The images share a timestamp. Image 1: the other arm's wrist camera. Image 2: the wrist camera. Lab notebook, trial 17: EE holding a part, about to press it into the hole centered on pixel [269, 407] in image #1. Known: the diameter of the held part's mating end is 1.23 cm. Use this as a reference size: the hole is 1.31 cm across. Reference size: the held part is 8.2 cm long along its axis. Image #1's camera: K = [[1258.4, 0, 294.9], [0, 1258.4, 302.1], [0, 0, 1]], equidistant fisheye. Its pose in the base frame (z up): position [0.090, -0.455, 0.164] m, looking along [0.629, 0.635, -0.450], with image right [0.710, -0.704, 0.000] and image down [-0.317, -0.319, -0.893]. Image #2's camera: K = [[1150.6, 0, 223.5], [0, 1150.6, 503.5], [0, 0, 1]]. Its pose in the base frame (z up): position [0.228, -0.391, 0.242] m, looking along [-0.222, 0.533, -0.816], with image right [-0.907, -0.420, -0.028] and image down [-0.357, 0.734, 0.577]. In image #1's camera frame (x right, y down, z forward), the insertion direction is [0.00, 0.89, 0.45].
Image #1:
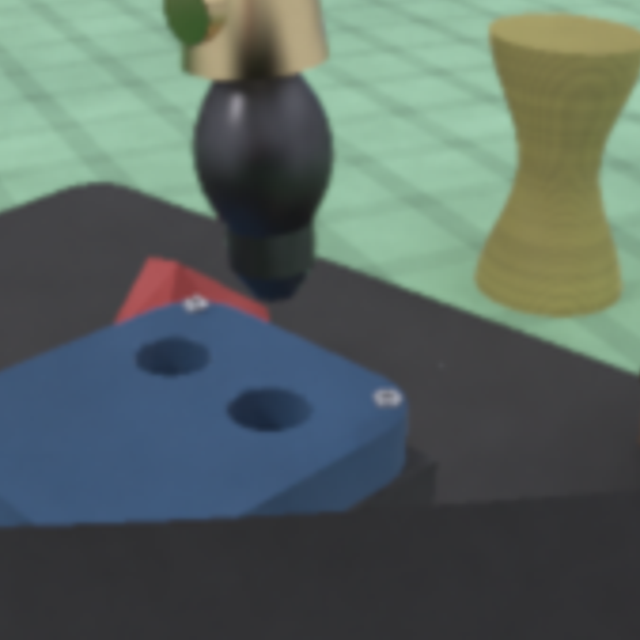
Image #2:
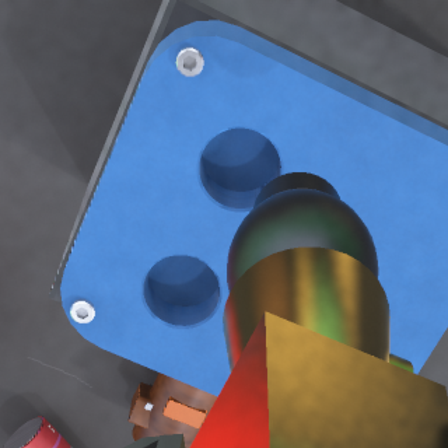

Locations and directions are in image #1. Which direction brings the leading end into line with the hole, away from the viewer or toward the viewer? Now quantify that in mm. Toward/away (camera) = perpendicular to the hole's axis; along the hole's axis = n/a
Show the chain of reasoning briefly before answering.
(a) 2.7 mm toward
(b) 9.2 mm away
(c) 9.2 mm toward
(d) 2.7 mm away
Image #1: leading end at [275, 292], hole at [269, 407]
Image #2: leading end at [296, 199], hole at [240, 170]
Let g be the gap along the axis, d the offset away from image #1's camera, and s the offset to the right in image #1
s ≈ 1.0 mm
In image #1 it looks 16.0 mm out along the axis: 0.85 g + 0.52 d = 16.0
In image #2 it looks 8.0 mm across the axis (right is positive): -0.91 d - 0.4 s = 8.0
Solving: g = 24.5 mm, d = -9.2 mm
=> b

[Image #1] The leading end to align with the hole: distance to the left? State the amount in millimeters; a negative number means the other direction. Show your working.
Leading end at [275, 292], hole at [269, 407]
Gap along the axis ≈ 24.4 mm
Pushed straight in, it lands at [277, 440]
Its miss has a component of 6.9 px to the right
Scale that way ≈ 6.6 px/mm
Offset = 6.9 / 6.6 = 1.0 mm
=> 1.0

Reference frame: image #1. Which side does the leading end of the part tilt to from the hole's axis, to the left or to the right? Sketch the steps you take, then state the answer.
Leading end at [275, 292]
30 mm back along its center line: [257, 84]
If it were straight, that would be at [274, 85]
The difference has a component of 16.9 px to the left
At about 7.7 px/mm, that's 16.9 / 7.7 = 2.2 mm
Its tail end leans asin(2.2 / 30) = 4° that way, so its leading end points to the right
=> right

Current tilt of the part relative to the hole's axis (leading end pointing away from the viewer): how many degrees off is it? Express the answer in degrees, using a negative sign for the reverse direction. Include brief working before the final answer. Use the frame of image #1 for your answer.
If it were straight, the part would be seen about 64° from end-on
It's seen about 65° from end-on
Its tail end leans 65 - 64 = 1° away from the viewer, so its leading end points toward the viewer
=> -1
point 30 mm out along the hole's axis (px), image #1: [267, 229]
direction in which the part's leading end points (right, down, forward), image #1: [0.07, 0.90, 0.44]
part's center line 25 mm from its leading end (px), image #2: [303, 287]
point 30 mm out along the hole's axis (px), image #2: [236, 244]
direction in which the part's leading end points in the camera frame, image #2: [0.02, -0.64, 0.77]
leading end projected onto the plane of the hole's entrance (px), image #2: [292, 143]

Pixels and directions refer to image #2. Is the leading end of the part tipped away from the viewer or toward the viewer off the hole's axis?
toward
